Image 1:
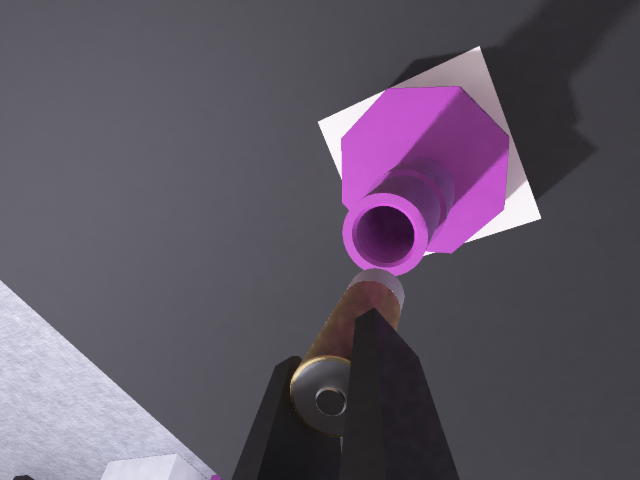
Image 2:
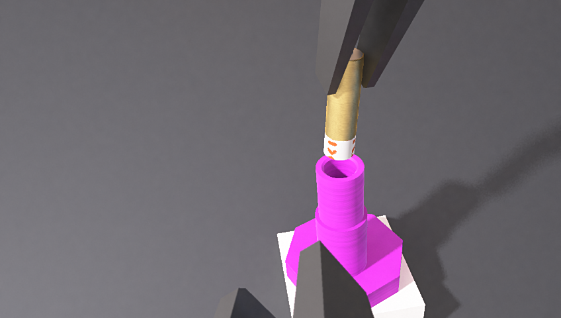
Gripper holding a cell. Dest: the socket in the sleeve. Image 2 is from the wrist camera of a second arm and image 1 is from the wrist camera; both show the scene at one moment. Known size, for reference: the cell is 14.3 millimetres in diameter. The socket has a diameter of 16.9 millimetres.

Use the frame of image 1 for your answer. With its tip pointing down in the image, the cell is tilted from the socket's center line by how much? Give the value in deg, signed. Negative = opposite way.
3
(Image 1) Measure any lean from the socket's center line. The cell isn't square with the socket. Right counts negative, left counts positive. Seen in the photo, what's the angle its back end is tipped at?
-5°
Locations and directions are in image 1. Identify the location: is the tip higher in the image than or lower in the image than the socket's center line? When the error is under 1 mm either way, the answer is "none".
Lower
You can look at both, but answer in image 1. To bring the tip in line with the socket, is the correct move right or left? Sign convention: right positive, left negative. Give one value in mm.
-2
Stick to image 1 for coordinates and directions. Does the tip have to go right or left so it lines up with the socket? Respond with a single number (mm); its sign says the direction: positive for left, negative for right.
2
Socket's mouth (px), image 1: (384, 235)
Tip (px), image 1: (376, 294)
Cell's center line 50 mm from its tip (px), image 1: (332, 398)
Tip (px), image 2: (338, 152)
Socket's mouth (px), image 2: (339, 166)
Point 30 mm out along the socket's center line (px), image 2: (338, 117)
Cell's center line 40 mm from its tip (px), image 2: (345, 75)
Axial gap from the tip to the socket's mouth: 17 mm
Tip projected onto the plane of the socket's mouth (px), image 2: (339, 180)
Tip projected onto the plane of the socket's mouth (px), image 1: (389, 272)
